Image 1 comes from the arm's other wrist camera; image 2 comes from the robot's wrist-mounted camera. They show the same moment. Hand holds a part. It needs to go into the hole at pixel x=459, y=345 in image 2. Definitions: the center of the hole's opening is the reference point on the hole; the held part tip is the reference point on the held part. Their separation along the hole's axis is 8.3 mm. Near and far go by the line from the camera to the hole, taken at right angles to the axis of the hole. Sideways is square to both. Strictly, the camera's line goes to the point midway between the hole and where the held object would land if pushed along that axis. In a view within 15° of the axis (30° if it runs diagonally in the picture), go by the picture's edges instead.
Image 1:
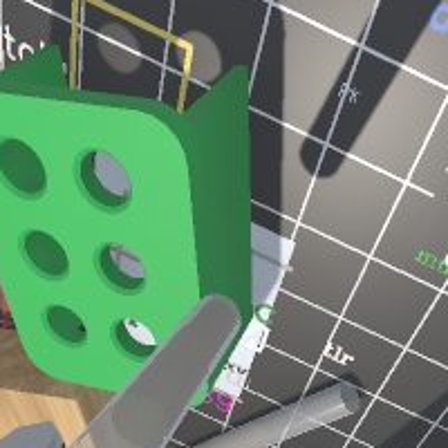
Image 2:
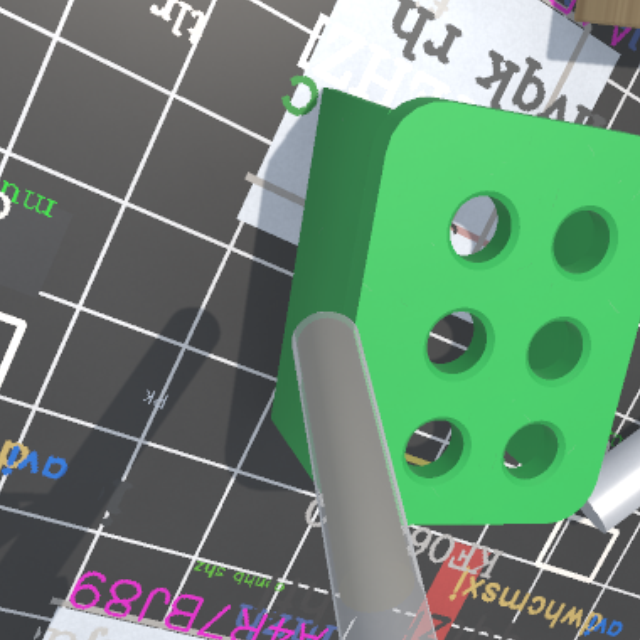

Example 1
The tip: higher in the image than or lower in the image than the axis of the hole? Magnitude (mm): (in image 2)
Higher, 8 mm
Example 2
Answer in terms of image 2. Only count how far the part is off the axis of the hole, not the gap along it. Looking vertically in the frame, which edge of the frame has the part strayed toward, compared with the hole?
The top edge
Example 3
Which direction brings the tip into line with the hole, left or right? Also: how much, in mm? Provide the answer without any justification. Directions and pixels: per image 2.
Right, 29 mm
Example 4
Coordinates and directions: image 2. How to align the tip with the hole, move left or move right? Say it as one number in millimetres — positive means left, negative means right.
-29
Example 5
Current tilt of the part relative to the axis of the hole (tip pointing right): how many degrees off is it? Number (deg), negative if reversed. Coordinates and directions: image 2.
11
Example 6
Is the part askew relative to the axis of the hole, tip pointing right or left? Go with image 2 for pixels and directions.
Right
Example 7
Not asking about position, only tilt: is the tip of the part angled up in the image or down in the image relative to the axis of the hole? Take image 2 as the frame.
Up
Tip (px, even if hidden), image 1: (218, 317)
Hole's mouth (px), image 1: (119, 269)
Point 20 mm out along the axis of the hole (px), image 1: (80, 313)
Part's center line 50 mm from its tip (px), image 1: (151, 406)
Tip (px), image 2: (325, 337)
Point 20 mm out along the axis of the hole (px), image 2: (508, 382)
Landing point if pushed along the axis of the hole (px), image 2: (310, 322)
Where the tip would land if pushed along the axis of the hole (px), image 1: (230, 298)
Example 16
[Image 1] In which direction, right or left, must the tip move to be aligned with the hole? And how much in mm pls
Left, 25 mm
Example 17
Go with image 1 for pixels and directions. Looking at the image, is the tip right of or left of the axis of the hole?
Right
